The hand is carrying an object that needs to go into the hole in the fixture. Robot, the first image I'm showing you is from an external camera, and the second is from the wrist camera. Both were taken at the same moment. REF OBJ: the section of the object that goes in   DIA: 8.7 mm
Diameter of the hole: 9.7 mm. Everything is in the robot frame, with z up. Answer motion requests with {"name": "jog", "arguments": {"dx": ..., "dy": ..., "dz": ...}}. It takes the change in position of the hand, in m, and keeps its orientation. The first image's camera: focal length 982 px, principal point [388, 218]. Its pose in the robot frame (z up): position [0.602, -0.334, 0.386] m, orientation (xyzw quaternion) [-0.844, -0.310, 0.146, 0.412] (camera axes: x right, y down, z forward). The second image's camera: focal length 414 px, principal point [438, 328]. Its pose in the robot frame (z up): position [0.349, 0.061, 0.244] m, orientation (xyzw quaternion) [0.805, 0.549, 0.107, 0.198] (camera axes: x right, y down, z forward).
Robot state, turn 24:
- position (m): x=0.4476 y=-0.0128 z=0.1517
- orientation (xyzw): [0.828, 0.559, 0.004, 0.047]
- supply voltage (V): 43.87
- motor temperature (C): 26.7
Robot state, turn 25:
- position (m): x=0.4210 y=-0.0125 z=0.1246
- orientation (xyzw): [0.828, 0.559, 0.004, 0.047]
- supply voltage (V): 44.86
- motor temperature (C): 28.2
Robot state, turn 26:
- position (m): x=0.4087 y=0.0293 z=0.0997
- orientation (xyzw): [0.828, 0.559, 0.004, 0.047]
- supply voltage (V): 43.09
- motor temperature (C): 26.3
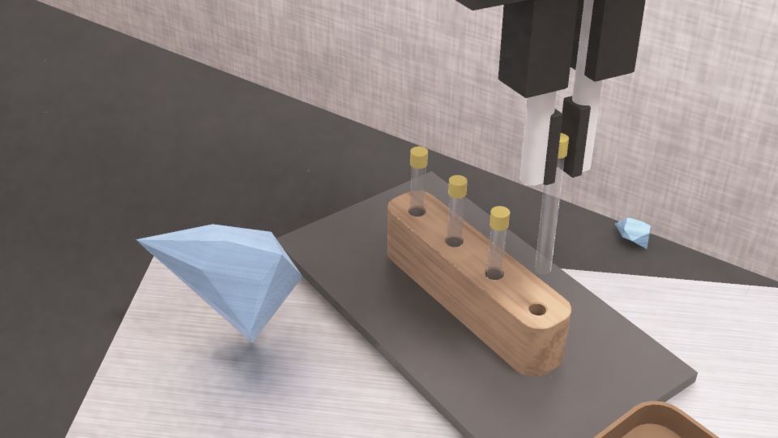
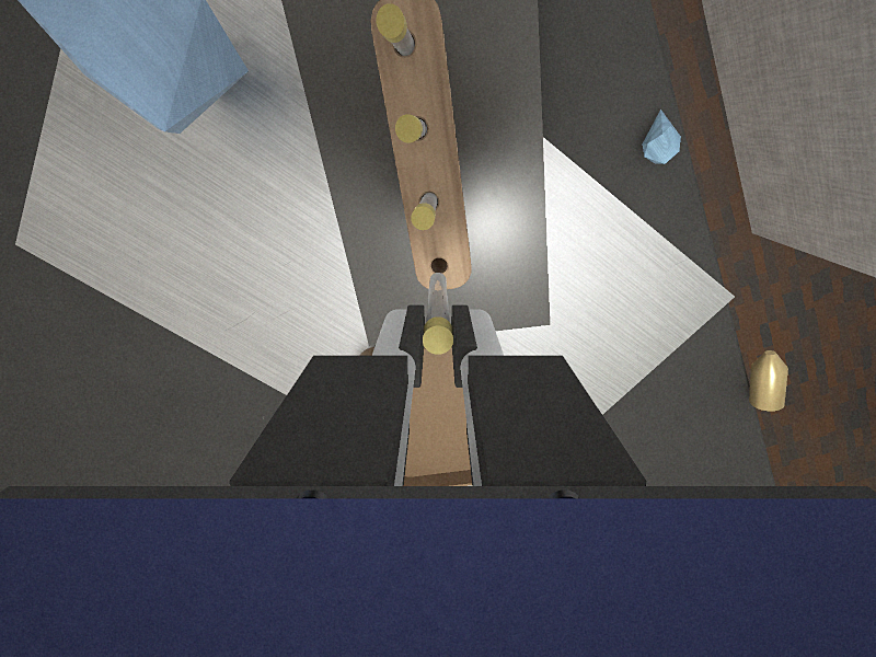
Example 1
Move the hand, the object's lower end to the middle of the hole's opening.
{"name": "jog", "arguments": {"dx": 0.0006, "dy": -0.0008, "dz": -0.0271}}

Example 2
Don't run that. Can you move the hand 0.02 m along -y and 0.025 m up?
{"name": "jog", "arguments": {"dx": 0.0000, "dy": -0.0200, "dz": 0.0250}}

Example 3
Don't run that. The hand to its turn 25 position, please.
{"name": "jog", "arguments": {"dx": 0.0123, "dy": -0.0418, "dz": 0.0249}}
